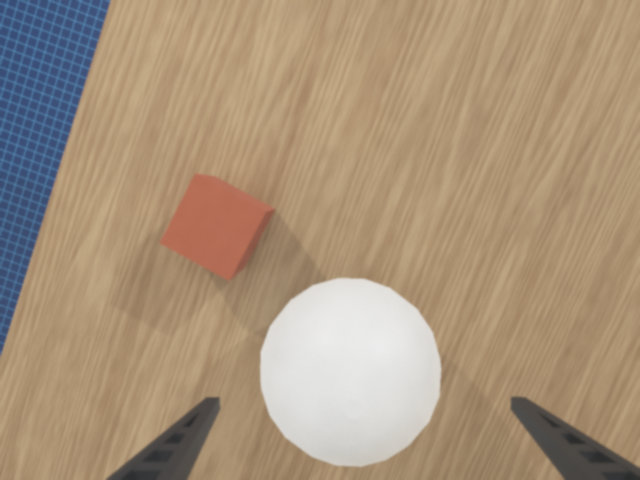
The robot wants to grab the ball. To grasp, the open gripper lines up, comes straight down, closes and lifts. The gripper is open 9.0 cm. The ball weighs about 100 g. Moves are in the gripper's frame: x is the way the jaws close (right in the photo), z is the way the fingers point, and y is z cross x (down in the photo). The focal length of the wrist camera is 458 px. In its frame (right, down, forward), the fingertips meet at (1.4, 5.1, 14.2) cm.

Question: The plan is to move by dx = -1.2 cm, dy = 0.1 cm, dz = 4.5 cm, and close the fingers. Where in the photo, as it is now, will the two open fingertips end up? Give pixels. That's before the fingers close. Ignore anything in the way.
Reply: (218, 356) and (437, 355)

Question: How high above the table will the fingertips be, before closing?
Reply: 2.5 cm

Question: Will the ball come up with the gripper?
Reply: Yes.

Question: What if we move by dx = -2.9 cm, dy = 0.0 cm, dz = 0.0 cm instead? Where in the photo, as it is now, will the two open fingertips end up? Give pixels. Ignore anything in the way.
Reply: (127, 403) and (415, 403)

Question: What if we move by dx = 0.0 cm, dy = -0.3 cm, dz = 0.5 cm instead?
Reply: (223, 386) and (505, 386)

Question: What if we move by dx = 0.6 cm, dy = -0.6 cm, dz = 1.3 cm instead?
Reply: (245, 369) and (513, 368)

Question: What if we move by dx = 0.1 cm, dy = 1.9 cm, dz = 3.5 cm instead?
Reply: (244, 410) and (476, 410)

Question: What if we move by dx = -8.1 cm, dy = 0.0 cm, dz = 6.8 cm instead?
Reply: (82, 336) and (275, 335)

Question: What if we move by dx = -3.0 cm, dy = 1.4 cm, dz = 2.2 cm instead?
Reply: (154, 411) and (401, 411)
